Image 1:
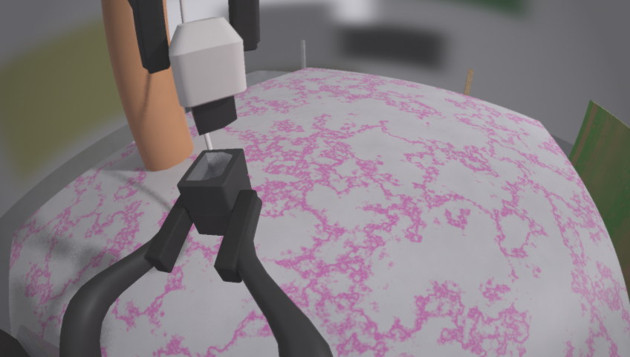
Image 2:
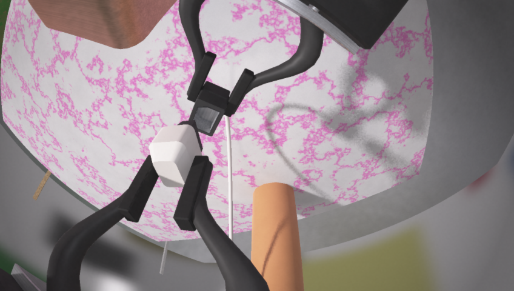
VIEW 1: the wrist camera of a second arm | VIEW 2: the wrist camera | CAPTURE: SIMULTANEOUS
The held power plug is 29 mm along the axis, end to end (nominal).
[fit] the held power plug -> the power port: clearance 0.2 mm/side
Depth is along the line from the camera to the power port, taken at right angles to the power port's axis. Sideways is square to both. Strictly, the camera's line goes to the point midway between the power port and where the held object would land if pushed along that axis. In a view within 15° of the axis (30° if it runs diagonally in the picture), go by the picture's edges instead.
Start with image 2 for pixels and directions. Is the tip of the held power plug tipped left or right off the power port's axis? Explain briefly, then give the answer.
Tip at [188, 135]
20 mm back along its center line: [175, 161]
If it were straight, that would be at [177, 165]
The difference has a component of 2.8 px left
At about 2.24 px/mm, that's 2.8 / 2.24 = 1.2 mm
Its back end leans asin(1.2 / 20) = 3° that way, so its tip points right
Answer: right
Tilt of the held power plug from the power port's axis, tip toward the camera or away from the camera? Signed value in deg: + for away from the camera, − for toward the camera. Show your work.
Tip at [188, 135]
20 mm back along its center line: [175, 161]
If it were straight, that would be at [177, 165]
The difference has a component of 3.4 px toward the camera
At about 1.31 px/mm, that's 3.4 / 1.31 = 2.6 mm
Its back end leans asin(2.6 / 20) = 7° that way, so its tip points away from the camera
Answer: 7
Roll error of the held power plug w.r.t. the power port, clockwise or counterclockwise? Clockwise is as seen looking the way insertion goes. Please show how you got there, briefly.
Across its tip, its midline runs from [178, 136] to [199, 134]
Matched to the power port, that would run from [178, 130] to [199, 139]
So it's rolled about 33° counterclockwise
Answer: counterclockwise
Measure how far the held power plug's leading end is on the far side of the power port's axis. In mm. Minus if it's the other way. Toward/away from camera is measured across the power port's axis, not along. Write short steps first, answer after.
Image 2: tip at [188, 135], power port at [204, 119]
Image 1: tip at [213, 117], power port at [211, 165]
Let g be the gap along the axis, d the offset away from image 2's camera, and s the offset to the right in image 2
s ≈ -5.1 mm
In image 2 it looks 10.4 mm out along the axis: 0.64 g + 0.77 d + 0.03 s = 10.4
In image 1 it looks 13.5 mm out along the axis: 0.88 g + 0.41 d + 0.23 s = 13.5
Solving: g = 16.8 mm, d = -0.3 mm
Answer: -0.3
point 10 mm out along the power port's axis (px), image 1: [204, 138]
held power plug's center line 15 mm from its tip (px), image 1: [204, 69]
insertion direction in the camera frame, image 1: [0.02, 0.81, 0.58]
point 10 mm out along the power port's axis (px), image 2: [200, 130]
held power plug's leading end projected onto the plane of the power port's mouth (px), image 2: [196, 115]
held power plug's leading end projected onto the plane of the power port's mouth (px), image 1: [224, 165]
